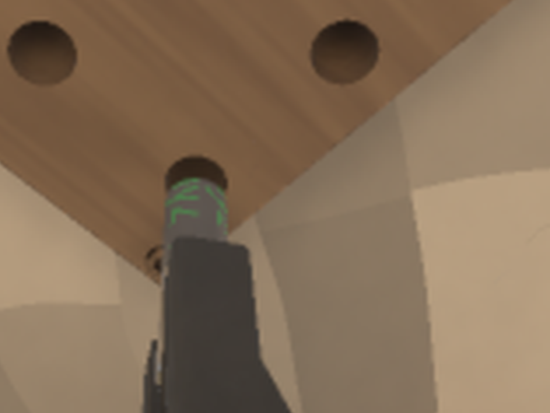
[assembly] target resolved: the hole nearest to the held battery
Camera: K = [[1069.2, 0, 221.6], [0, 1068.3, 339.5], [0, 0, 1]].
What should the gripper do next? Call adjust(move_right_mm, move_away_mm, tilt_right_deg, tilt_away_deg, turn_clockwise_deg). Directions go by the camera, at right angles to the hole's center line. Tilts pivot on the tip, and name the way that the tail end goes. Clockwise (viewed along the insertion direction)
adjust(-0.1, -0.2, 0, -1, 0)
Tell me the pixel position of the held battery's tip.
(195,204)
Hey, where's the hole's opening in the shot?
(195,183)
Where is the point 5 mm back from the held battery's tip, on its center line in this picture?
(195,220)
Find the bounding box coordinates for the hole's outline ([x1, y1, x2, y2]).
[164, 156, 227, 210]
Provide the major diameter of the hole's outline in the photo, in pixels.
63 px
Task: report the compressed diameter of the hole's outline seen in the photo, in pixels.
54 px
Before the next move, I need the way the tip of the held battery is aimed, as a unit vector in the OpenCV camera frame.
[-0.01, -0.65, 0.76]
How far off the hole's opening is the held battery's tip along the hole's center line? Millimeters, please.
6.3 mm
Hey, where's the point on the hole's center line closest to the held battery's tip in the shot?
(195,203)
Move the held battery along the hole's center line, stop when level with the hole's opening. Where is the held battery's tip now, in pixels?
(196,184)
